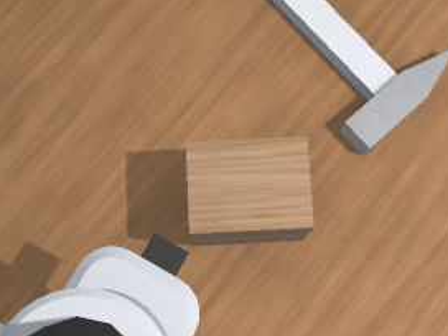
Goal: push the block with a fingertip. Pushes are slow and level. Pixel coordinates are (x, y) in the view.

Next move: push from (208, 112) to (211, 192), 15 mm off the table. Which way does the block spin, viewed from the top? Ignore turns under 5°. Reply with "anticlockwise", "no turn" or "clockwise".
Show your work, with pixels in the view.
In the view, it goes mostly down.
The center of mass is at (247, 194). Projected to the push's height, it's at (247, 199).
The push's line passes left of the center of mass.
Pushing down, left of the center of mass, turns it counterclockwise.
Answer: anticlockwise
